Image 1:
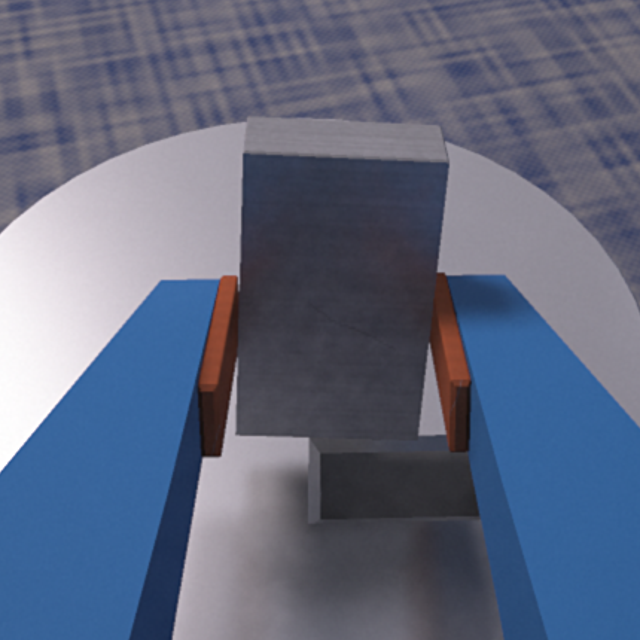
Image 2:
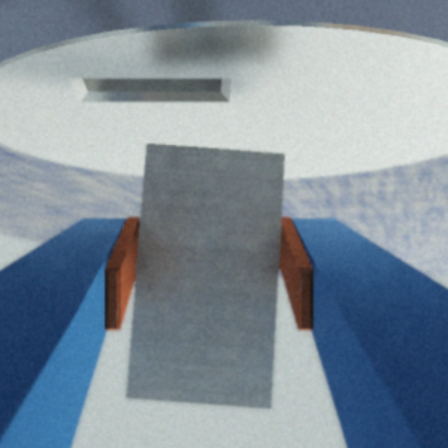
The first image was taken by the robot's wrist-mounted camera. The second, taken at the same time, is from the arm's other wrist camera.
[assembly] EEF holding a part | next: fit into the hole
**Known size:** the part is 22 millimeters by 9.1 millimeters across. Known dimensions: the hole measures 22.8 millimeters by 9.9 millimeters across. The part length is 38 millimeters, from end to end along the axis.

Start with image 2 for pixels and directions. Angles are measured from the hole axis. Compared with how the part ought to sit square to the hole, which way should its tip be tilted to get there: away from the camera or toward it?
Away from the camera
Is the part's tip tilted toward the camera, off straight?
Yes.
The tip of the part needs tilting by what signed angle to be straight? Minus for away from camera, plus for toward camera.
-13.7°
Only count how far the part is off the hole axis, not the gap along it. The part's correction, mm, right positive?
-10 mm
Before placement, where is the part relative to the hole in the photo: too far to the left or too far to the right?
It's too far to the right.
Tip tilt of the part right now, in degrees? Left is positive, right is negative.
-3.5°
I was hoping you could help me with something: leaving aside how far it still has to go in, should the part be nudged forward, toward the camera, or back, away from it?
forward
